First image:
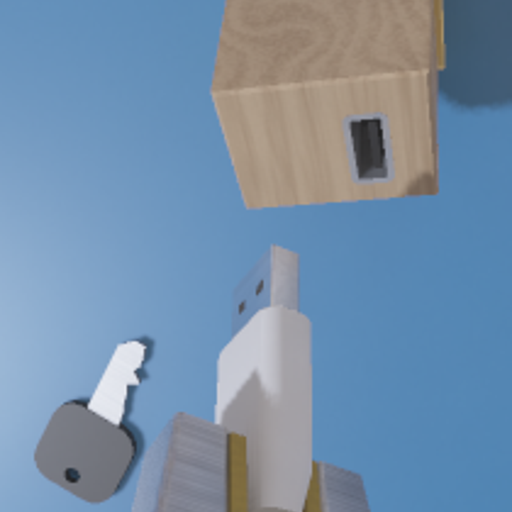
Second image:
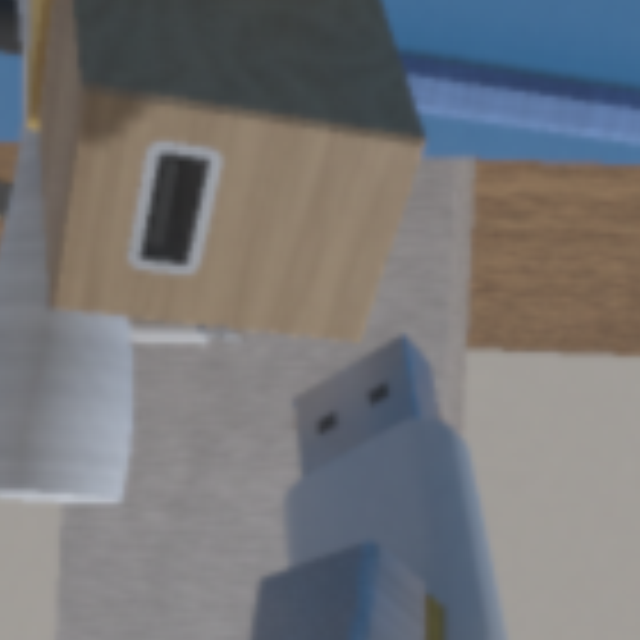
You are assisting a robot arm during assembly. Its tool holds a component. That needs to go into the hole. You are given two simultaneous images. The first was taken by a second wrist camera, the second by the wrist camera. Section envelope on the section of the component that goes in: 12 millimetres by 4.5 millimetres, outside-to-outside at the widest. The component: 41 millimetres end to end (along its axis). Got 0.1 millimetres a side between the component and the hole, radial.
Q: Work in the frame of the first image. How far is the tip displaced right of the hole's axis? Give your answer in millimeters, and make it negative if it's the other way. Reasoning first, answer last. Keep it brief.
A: Tip at (265, 271), hole at (369, 149)
Gap along the axis ≈ 22.3 mm
Pushed straight in, it lands at (277, 160)
Its miss has a component of 90.5 px left
Scale that way ≈ 6.44 px/mm
Offset = 90.5 / 6.44 = 14.1 mm
So: -14.1
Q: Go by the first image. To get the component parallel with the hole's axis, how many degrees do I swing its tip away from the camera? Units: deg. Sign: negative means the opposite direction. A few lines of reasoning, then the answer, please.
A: Tip at (265, 271)
30 mm back along its center line: (261, 452)
If it were straight, that would be at (245, 452)
The difference has a component of 1.4 px towards the camera
At about 3.69 px/mm, that's 1.4 / 3.69 = 0.4 mm
Its tail end leans asin(0.4 / 30) = 1° that way, so its tip points away from the camera
So: -1
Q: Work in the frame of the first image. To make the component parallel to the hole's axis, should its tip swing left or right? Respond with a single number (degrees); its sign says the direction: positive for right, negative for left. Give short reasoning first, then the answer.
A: Tip at (265, 271)
30 mm back along its center line: (261, 452)
If it were straight, that would be at (245, 452)
The difference has a component of 15.5 px right
At about 7.75 px/mm, that's 15.5 / 7.75 = 2.0 mm
Its tail end leans asin(2.0 / 30) = 4° that way, so its tip points left
So: 4
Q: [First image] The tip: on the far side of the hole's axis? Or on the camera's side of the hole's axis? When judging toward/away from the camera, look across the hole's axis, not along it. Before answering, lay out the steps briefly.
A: The first image: tip at (265, 271), hole at (369, 149)
The second image: tip at (361, 380), hole at (174, 210)
Let g be the gap along the axis, d the offset away from the first image's camera, and s the offset to the right in the first image
s ≈ -14.0 mm
In the first image it looks 17.3 mm out along the axis: 0.69 g + 0.72 d + 0.05 s = 17.3
In the second image it looks 15.9 mm out along the axis: 0.59 g - 0.72 d - 0.38 s = 15.9
Solving: g = 22.3 mm, d = 3.6 mm
So: far side
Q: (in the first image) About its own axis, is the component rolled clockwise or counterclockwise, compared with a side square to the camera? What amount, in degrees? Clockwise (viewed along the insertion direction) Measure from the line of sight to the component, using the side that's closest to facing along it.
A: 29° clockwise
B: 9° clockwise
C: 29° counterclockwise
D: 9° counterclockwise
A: A
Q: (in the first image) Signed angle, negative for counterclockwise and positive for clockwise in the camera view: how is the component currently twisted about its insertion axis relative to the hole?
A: 41°
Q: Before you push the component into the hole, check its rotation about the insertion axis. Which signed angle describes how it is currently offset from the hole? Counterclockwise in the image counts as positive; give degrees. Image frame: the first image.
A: -41°
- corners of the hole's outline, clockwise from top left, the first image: (349, 120), (380, 117), (388, 177), (358, 179)
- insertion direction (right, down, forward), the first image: [0.09, -0.85, 0.52]
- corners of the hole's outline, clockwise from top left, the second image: (159, 151), (210, 158), (187, 265), (139, 259)
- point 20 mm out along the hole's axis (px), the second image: (194, 351)
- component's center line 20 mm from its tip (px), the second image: (385, 545)
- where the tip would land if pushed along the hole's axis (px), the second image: (324, 225)
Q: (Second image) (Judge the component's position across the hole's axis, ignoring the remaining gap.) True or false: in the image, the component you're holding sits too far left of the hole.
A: False
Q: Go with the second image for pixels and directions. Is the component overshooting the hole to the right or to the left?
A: right
